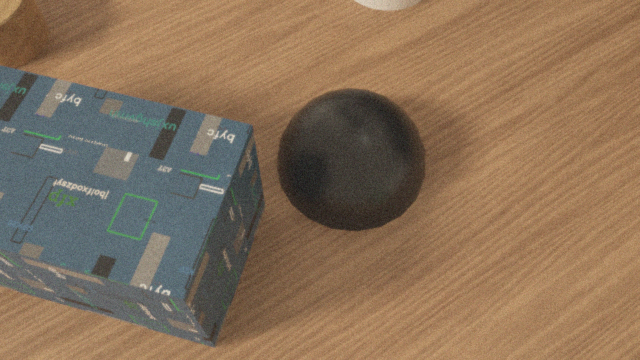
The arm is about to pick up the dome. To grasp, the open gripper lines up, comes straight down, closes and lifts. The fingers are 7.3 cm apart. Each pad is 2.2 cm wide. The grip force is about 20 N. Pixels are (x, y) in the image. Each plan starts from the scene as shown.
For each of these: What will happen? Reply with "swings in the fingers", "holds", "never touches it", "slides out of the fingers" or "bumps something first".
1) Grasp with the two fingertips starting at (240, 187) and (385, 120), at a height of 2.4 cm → bumps something first
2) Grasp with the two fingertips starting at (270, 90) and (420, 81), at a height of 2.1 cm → slides out of the fingers
